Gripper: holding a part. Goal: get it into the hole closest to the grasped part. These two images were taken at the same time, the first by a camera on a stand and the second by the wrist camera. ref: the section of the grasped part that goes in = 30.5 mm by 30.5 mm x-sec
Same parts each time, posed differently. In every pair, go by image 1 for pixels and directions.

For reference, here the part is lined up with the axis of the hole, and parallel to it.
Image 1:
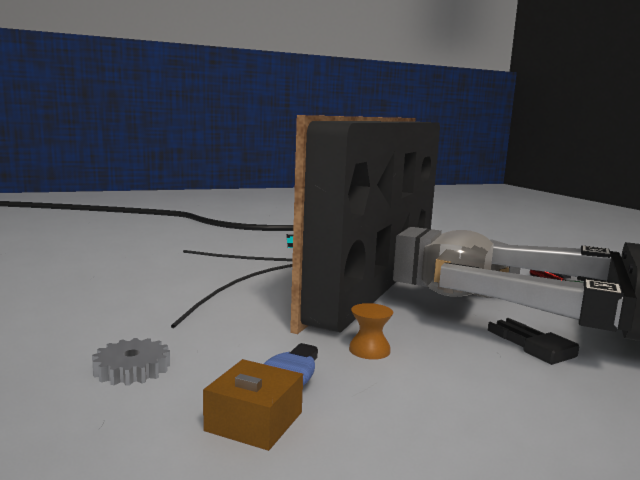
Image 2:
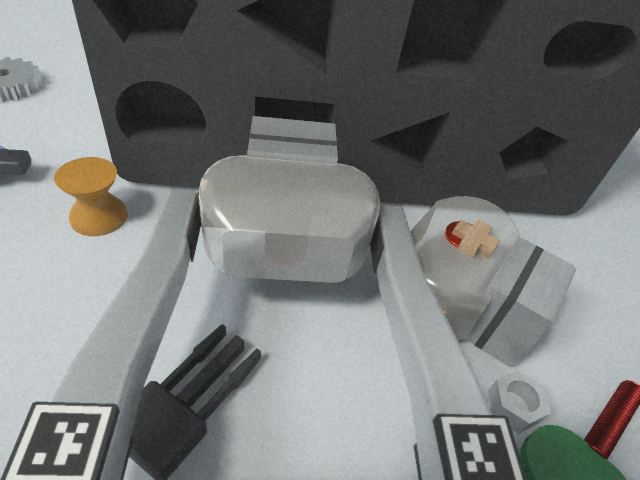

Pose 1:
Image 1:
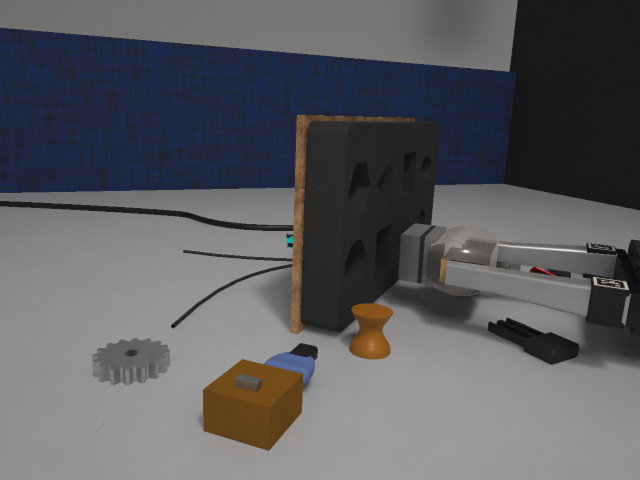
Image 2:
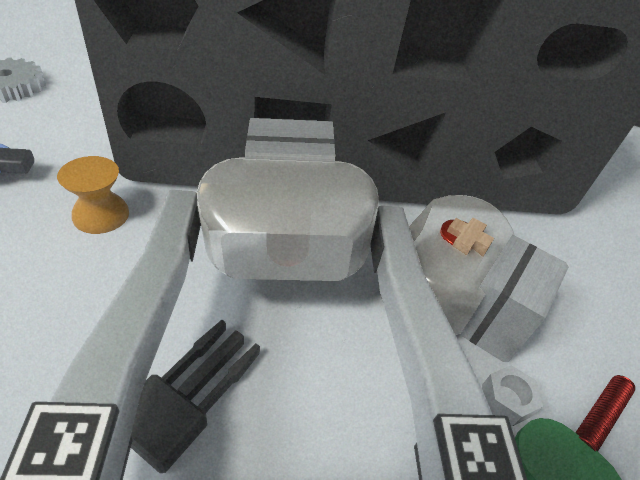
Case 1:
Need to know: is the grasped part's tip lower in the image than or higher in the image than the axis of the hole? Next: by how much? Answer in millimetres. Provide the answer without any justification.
higher, 2 mm
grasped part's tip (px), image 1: x=405, y=250
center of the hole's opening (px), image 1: x=382, y=250
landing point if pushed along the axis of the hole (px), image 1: x=383, y=247

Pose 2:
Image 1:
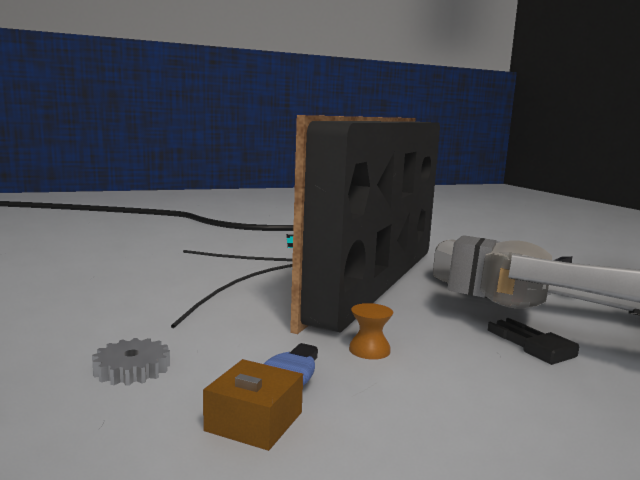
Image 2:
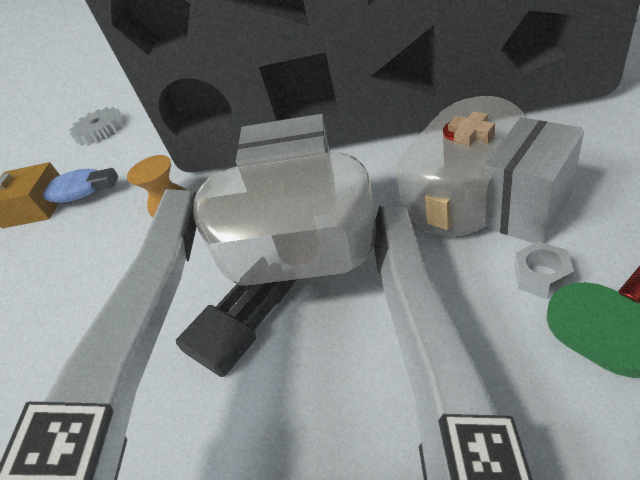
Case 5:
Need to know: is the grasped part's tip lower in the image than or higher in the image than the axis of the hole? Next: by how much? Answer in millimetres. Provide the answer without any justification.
lower, 1 mm
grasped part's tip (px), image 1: x=454, y=261
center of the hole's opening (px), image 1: x=382, y=250
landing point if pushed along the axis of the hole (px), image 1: x=382, y=251

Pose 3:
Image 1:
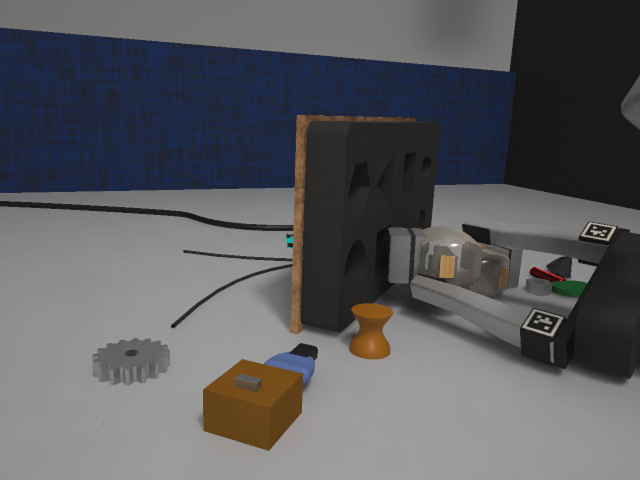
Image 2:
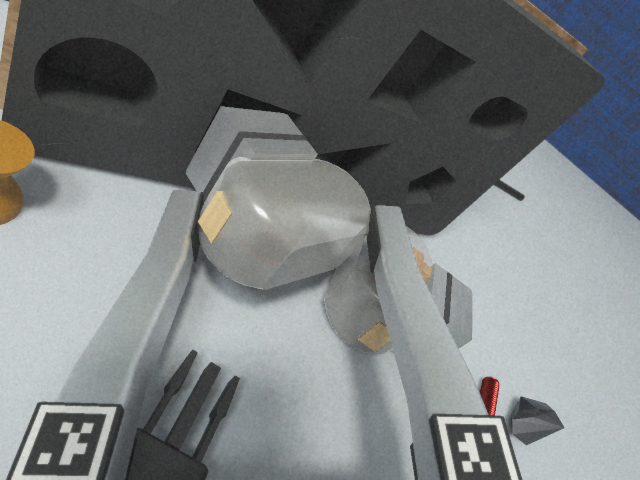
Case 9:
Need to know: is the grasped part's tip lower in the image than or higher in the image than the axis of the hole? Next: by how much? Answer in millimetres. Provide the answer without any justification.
lower, 2 mm
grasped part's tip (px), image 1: x=388, y=254
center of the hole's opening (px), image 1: x=382, y=250
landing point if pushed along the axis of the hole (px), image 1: x=380, y=252

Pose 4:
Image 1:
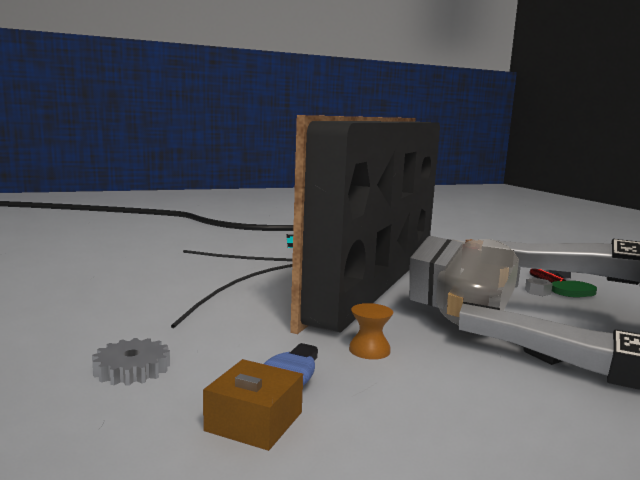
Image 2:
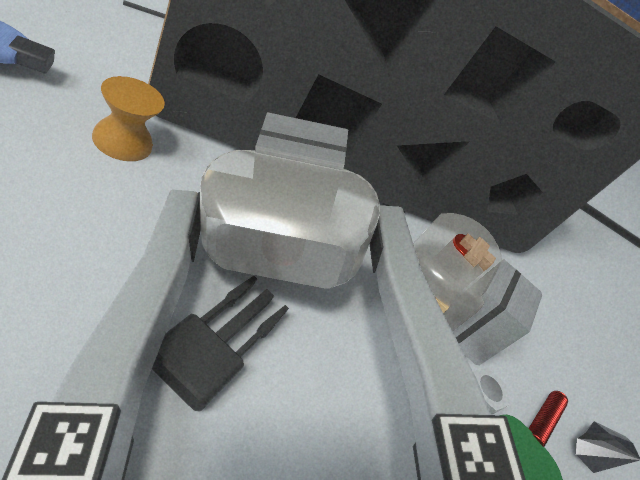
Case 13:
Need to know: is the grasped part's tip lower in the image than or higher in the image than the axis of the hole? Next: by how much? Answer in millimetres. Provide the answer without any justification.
lower, 7 mm
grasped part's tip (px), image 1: x=418, y=266
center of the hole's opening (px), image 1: x=382, y=250
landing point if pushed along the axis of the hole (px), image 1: x=376, y=260
